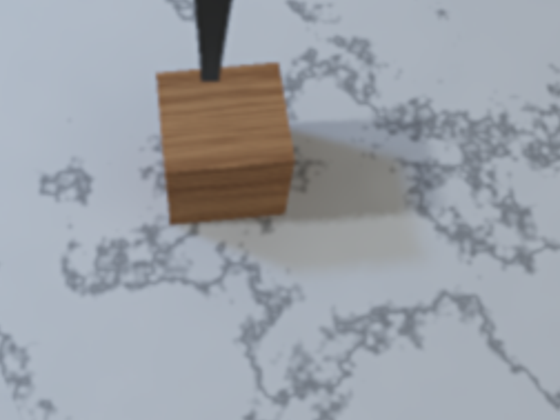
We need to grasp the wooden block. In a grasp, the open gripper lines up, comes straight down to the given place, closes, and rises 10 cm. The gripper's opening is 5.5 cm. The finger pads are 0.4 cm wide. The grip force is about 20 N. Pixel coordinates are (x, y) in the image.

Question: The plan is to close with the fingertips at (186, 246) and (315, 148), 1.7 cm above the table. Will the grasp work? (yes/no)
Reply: no
